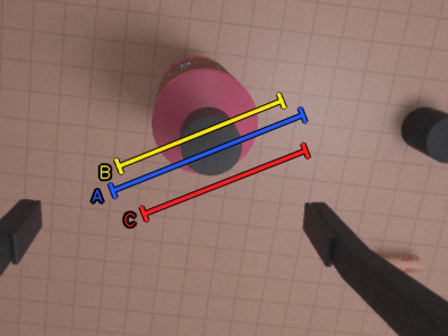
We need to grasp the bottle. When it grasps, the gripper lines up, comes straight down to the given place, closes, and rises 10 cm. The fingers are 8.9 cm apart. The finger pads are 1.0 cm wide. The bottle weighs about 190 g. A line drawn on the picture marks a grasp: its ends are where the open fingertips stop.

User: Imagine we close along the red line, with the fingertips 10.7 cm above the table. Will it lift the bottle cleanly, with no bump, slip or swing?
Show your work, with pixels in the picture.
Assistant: Open fingertips: (144, 213) and (305, 150)
Way in: clear.
Between the pads: nothing. They close 0.8 cm to the side of it.
Answer: No.
